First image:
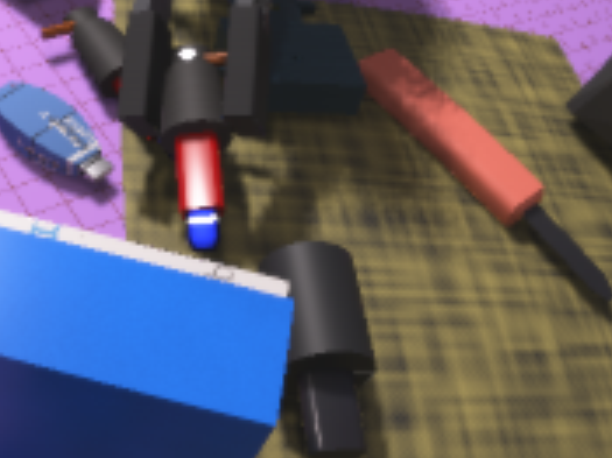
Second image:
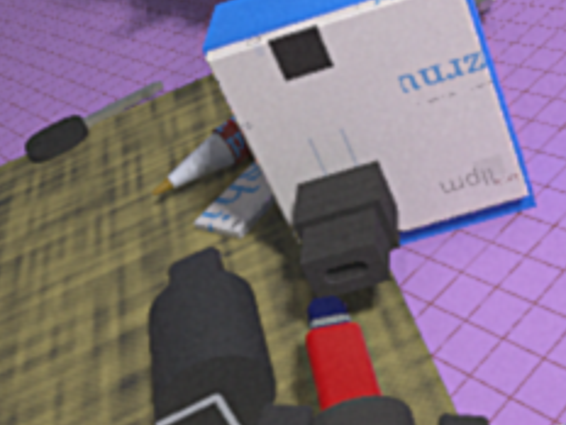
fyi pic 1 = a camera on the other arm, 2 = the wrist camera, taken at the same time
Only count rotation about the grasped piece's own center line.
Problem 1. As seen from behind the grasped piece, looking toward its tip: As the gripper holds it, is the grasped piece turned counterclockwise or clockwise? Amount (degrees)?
Counterclockwise, 6°
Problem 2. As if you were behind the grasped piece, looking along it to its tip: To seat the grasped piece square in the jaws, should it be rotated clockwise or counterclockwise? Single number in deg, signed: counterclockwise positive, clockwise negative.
-6
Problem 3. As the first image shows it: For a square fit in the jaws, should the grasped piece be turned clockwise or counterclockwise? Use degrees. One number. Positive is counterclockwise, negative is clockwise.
+6
